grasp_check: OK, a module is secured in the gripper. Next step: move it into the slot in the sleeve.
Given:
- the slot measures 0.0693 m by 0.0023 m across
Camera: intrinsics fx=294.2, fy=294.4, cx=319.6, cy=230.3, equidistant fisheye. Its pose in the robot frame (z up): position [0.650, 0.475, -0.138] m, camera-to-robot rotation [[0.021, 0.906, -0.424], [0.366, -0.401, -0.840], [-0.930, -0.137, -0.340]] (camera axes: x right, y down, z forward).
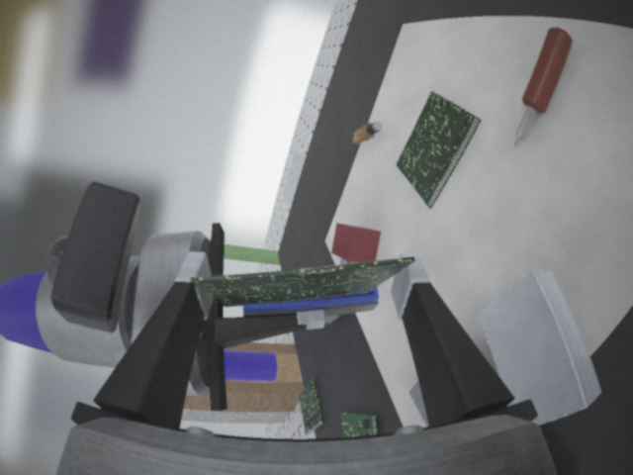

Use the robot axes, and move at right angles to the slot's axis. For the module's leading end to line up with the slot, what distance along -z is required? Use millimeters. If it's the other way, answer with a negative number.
6.3
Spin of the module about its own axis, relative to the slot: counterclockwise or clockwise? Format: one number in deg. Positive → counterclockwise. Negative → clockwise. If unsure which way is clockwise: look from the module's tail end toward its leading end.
1
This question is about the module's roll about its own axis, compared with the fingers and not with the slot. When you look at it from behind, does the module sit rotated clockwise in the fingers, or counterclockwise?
counterclockwise
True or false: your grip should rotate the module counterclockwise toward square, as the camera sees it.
False
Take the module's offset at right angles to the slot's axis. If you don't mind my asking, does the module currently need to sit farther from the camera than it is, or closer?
farther
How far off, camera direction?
4.7 mm too close to the camera.
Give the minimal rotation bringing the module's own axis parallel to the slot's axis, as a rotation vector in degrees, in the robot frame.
[1, -3, 9]
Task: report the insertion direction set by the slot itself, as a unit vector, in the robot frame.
[0.08, -0.95, -0.30]
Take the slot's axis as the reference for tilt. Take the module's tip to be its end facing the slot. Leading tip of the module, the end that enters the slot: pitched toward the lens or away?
Away
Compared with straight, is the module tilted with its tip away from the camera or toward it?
It's tilted with its tip away from the camera.
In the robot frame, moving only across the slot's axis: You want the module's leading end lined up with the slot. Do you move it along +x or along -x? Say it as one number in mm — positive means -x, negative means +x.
4.0
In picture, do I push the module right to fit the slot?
Yes
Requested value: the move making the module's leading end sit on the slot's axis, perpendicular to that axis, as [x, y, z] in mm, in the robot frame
[-4.0, 1.6, -6.3]
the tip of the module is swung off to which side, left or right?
left
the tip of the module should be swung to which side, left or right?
right
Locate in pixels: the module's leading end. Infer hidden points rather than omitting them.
(299, 299)
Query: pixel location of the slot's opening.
(311, 298)
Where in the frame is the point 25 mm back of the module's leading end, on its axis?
(301, 291)
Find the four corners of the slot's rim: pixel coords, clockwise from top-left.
(248, 300), (372, 290), (373, 294), (248, 304)
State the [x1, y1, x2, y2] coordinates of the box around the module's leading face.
[233, 290, 364, 306]
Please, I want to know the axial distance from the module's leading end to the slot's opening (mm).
12.0
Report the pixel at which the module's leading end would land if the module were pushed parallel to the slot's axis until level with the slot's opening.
(299, 305)
